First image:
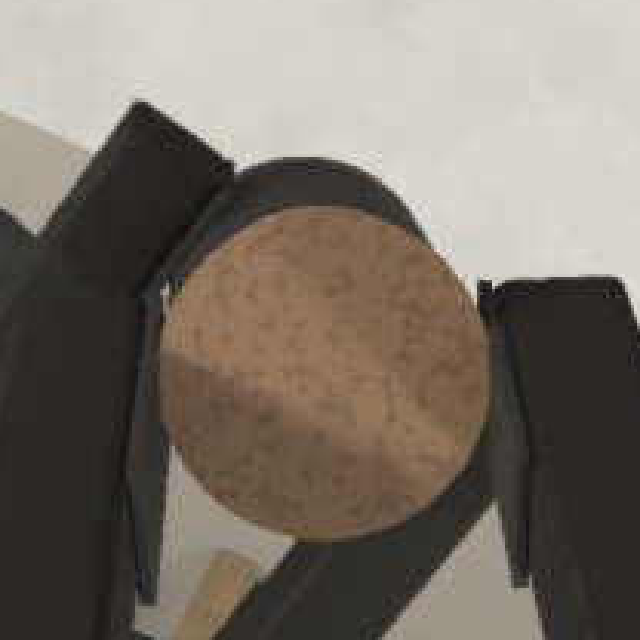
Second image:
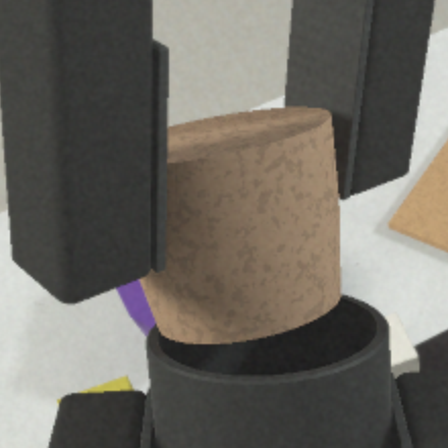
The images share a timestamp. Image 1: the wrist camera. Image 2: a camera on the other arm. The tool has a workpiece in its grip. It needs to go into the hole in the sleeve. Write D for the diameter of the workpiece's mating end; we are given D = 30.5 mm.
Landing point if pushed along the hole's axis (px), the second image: [250, 321]
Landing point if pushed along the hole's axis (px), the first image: [320, 324]
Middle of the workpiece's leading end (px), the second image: [249, 308]
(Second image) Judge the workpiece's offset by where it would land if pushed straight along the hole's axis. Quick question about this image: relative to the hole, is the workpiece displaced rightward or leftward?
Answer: It's displaced leftward.
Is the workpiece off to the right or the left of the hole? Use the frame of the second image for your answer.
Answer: It's off to the left.
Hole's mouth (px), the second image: [267, 329]
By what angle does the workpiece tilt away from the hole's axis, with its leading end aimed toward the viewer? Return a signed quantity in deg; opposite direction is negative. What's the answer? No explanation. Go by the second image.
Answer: 3
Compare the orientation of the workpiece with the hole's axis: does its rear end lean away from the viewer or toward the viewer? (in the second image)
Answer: Away
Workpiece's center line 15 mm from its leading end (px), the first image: [323, 355]
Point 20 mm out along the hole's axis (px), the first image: [335, 418]
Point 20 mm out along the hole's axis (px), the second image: [259, 193]
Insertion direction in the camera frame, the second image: [0.05, 0.93, 0.36]
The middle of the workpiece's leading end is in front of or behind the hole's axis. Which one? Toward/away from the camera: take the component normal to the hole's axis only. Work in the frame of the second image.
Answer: Behind
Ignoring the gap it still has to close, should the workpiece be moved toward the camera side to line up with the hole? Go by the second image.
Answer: Yes
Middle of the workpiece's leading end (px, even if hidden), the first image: [322, 330]
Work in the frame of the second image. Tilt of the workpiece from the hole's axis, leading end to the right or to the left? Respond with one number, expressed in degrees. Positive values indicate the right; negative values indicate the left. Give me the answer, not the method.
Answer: 7
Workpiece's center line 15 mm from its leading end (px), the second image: [229, 208]
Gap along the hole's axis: 2.1 mm
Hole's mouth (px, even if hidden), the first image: [320, 359]
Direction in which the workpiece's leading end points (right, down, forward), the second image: [0.17, 0.93, 0.31]
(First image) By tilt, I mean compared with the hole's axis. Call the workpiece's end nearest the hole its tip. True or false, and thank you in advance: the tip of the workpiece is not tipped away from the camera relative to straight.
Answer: False
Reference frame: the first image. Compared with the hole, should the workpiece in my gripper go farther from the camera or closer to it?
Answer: It should go farther from the camera.
